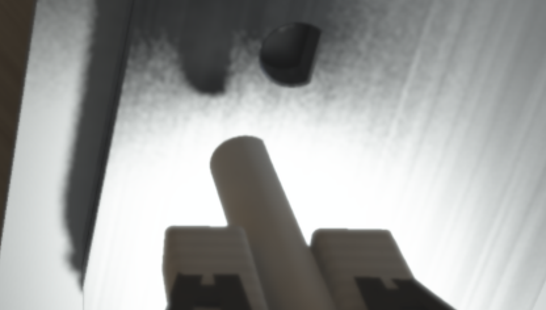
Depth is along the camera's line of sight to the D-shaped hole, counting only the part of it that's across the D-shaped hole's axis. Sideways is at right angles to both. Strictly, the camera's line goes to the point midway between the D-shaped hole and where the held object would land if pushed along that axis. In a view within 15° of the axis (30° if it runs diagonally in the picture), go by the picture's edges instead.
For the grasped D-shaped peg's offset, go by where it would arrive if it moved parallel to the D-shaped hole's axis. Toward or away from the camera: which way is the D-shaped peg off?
Away from the camera

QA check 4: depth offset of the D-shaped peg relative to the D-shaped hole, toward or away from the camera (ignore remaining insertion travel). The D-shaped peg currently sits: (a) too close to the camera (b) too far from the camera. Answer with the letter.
b

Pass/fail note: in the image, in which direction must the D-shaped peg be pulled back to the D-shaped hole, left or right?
Right

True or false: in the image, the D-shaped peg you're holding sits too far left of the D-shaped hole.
True

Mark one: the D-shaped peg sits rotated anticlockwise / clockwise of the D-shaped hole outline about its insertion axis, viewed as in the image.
anticlockwise

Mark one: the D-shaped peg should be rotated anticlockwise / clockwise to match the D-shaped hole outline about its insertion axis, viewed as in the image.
clockwise

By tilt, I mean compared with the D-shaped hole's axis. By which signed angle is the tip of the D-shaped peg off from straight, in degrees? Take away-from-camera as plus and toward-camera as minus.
-4.9°
